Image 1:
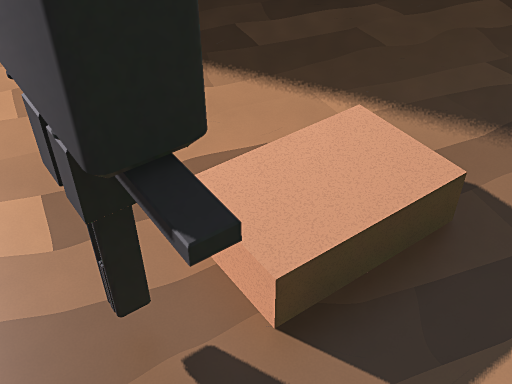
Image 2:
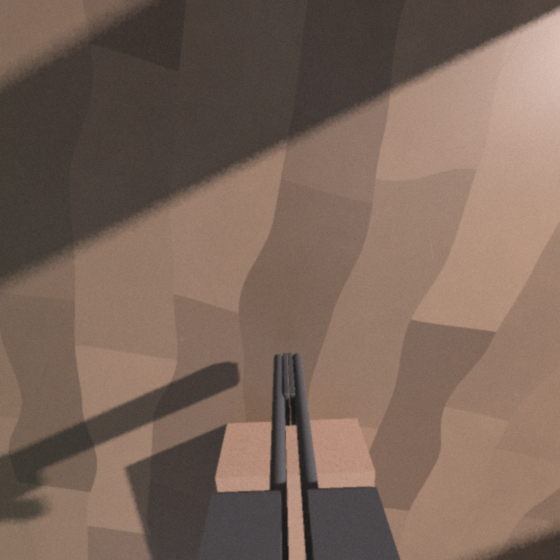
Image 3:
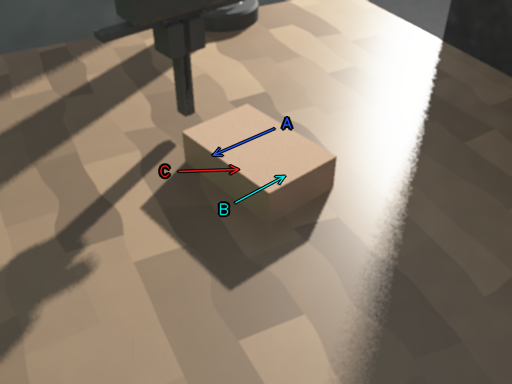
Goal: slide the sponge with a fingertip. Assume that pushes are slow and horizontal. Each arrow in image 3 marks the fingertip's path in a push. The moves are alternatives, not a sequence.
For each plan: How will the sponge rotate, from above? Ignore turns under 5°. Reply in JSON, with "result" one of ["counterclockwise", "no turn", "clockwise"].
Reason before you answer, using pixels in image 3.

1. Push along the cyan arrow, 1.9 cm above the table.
Center of mass: (257, 158)
Path: (235, 202) to (284, 176)
Looking along the push, its line passes 3.4 cm right of the center of mass.
Pushing on the right turns it counterclockwise.
Answer: {"result": "counterclockwise"}

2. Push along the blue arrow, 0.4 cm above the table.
Center of mass: (257, 158)
Path: (274, 128) to (213, 155)
Looking along the push, its line passes 3.7 cm right of the center of mass.
Pushing on the right turns it counterclockwise.
Answer: {"result": "counterclockwise"}
